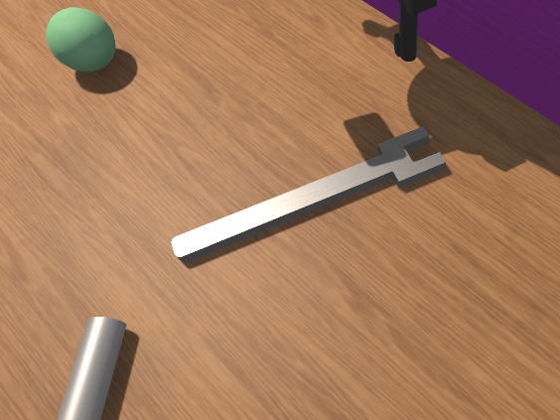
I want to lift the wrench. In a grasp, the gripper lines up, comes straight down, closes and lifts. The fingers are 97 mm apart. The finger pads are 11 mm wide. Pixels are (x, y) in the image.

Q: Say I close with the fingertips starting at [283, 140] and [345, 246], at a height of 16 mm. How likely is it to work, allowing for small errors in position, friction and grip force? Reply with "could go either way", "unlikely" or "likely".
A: unlikely
